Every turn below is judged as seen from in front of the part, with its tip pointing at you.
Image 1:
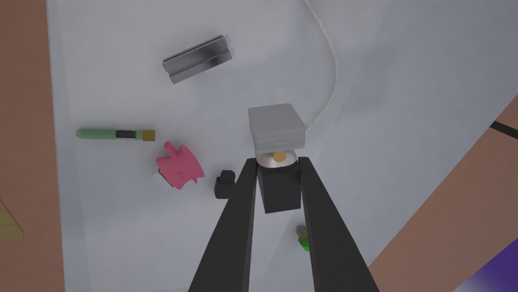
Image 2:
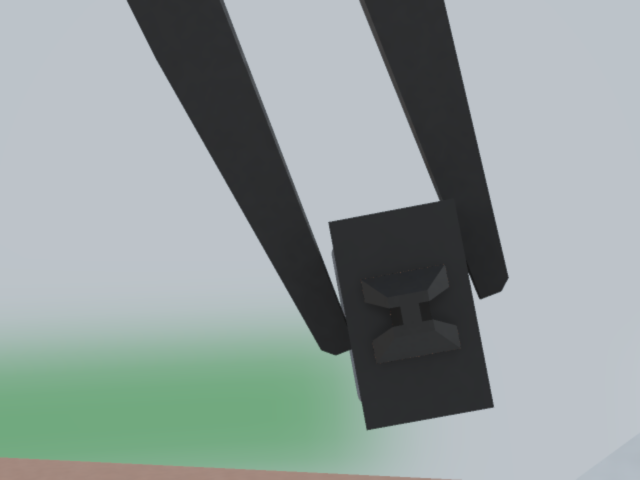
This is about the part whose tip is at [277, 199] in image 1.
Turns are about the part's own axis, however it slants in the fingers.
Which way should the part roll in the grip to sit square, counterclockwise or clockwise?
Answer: Counterclockwise
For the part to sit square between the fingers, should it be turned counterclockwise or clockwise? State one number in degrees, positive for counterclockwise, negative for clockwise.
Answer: 11
